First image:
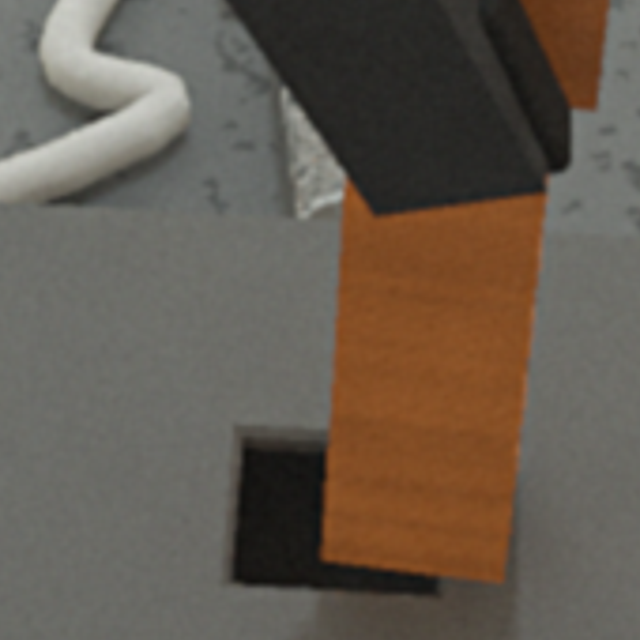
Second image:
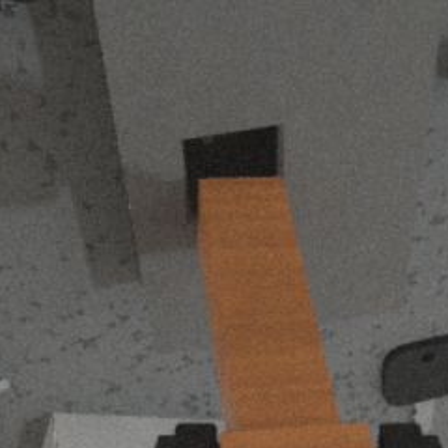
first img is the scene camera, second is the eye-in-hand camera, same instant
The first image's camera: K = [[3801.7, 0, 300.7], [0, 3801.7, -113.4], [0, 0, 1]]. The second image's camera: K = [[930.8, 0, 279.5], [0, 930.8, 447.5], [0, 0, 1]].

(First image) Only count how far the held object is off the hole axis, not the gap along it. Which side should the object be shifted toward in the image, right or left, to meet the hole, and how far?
Left, 7.5 mm

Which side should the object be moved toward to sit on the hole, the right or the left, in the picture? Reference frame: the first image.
left

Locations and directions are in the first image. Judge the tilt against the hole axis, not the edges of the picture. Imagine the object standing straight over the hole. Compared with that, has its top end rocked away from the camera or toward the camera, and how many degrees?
Toward the camera, 5 degrees.

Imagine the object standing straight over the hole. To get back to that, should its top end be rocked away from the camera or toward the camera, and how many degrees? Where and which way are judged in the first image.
Away from the camera, 5 degrees.

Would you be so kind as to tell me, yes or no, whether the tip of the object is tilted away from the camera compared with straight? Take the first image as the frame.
Yes

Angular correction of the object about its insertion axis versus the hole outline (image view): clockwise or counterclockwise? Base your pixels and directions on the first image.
counterclockwise

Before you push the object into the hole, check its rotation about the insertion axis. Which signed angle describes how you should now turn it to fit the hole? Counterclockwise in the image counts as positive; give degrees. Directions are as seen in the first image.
+5°
